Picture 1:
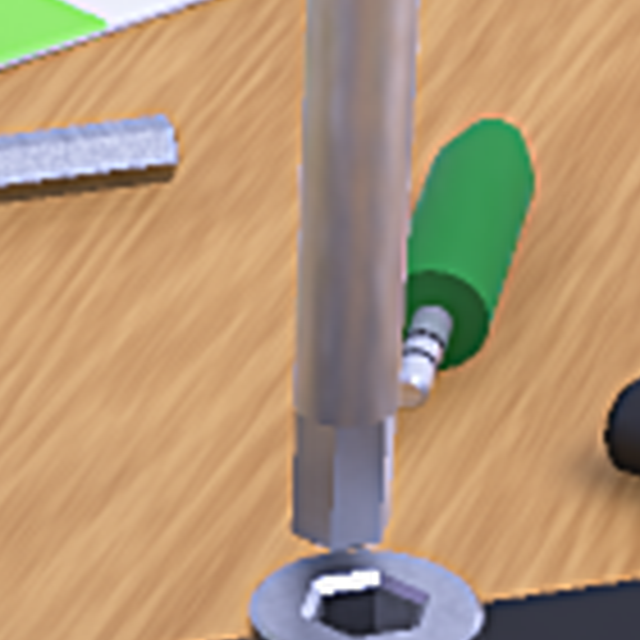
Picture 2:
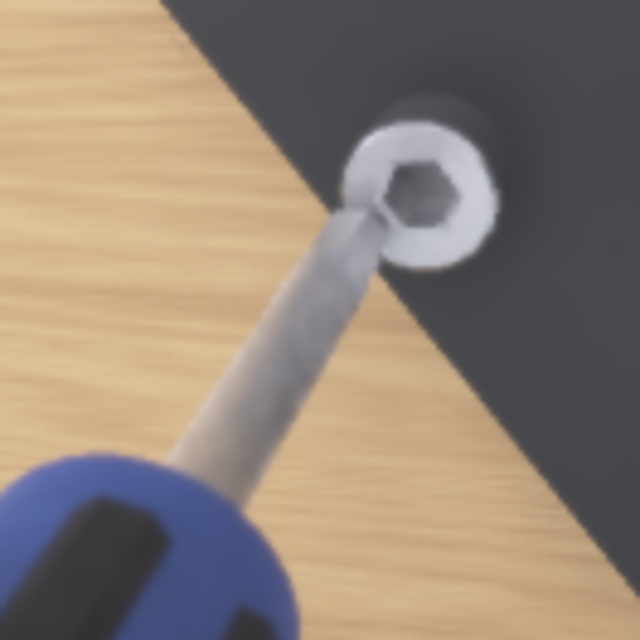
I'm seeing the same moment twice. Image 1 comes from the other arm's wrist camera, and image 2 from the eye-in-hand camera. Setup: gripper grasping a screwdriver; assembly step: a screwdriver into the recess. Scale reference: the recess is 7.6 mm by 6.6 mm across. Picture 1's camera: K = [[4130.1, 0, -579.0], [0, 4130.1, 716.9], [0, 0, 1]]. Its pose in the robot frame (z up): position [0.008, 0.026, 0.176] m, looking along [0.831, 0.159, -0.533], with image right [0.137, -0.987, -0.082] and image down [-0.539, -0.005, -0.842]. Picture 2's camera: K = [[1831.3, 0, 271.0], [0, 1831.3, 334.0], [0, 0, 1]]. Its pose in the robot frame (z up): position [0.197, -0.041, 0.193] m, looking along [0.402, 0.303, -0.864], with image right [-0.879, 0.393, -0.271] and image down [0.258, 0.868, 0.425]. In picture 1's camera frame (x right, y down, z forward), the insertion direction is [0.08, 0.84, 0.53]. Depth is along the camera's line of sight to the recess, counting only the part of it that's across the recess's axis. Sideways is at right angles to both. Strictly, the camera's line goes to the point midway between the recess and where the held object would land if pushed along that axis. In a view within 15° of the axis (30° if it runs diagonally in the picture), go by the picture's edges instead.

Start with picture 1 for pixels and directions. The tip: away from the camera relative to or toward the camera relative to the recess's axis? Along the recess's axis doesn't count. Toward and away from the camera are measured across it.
Away

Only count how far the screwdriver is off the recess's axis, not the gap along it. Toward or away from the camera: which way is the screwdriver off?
Away from the camera

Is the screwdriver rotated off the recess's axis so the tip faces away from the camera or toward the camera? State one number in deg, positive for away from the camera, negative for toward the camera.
0

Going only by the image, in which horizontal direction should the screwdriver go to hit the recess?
Rightward

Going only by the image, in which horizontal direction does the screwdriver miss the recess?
Leftward
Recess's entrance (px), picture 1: [365, 604]
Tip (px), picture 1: [340, 530]
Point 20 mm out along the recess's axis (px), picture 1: [378, 341]
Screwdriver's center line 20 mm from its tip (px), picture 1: [351, 269]
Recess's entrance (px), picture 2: [417, 198]
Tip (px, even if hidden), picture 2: [356, 238]
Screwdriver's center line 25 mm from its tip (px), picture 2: [290, 346]
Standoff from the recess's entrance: 2 mm
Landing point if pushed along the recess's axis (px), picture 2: [360, 231]
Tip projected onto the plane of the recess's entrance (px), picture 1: [339, 553]
